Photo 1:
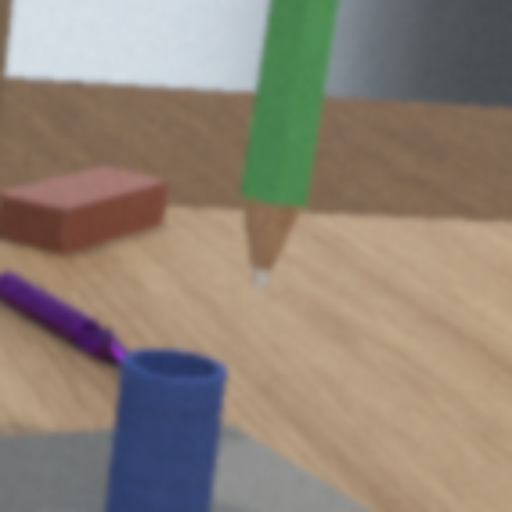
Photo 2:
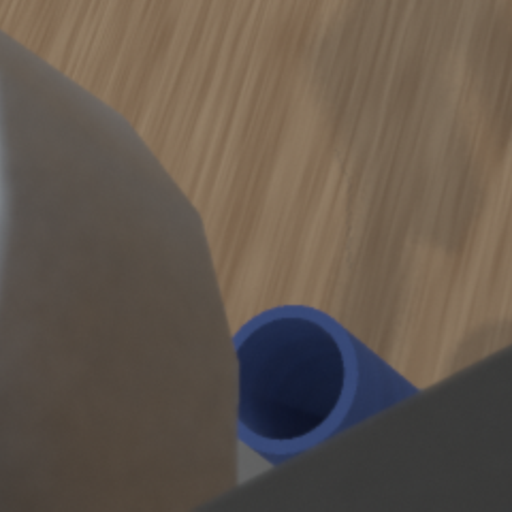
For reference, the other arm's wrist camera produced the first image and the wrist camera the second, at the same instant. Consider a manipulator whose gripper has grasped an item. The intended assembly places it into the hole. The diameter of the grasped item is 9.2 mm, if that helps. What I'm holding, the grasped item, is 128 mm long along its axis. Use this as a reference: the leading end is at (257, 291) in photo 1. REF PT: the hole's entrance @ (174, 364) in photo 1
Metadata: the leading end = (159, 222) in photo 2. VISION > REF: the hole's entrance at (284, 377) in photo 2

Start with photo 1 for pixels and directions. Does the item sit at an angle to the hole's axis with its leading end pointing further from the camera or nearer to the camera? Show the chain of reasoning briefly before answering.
If it were straight, the item would be seen about 76° from end-on
It's seen about 80° from end-on
Its rear end leans 80 - 76 = 4° further from the camera, so its leading end points nearer to the camera
Final answer: Nearer
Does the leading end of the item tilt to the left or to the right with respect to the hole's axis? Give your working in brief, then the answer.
Leading end at (257, 291)
30 mm back along its center line: (295, 51)
If it were straight, that would be at (287, 52)
The difference has a component of 8.5 px to the right
At about 8.16 px/mm, that's 8.5 / 8.16 = 1.0 mm
Its rear end leans asin(1.0 / 30) = 2° that way, so its leading end points to the left
Final answer: Left
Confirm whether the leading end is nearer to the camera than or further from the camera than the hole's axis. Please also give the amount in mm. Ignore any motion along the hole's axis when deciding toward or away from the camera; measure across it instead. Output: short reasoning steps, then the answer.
Photo 1: leading end at (257, 291), hole at (174, 364)
Photo 2: leading end at (159, 222), hole at (284, 377)
Let g be the gap along the axis, d the offset away from photo 1's camera, and s the offset to the right in photo 1
s ≈ 9.3 mm
In photo 1 it looks 10.1 mm out along the axis: 0.96 g + 0.29 d - 0.01 s = 10.1
In photo 2 it looks -3.9 mm across the axis (down is positive): 1.0 d + 0.06 s = -3.9
Solving: g = 12.0 mm, d = -4.5 mm
Final answer: 4.5 mm nearer
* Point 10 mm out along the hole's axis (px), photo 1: (183, 287)
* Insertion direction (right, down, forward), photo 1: [-0.11, 0.98, 0.13]
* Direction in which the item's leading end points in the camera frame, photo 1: [-0.15, 0.99, 0.07]
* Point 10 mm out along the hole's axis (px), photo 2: (214, 321)
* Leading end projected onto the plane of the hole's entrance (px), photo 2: (239, 287)
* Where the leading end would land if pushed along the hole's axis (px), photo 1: (246, 384)
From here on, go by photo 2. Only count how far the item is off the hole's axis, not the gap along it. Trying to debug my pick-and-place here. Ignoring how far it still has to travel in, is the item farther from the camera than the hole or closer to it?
Farther
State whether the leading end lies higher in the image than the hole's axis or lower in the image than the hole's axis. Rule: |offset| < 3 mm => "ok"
Higher
